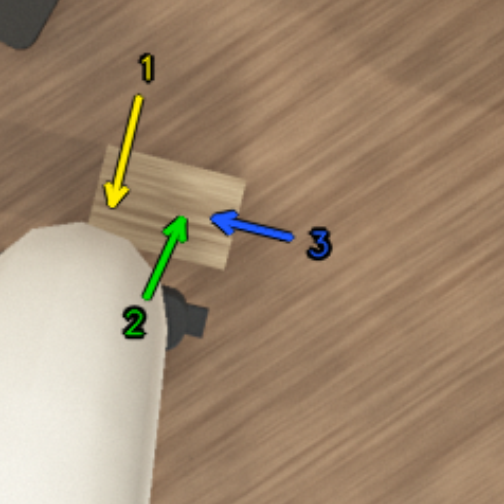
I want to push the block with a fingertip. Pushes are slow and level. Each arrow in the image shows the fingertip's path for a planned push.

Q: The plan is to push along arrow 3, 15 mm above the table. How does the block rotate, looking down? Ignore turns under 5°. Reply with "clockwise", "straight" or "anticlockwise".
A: straight
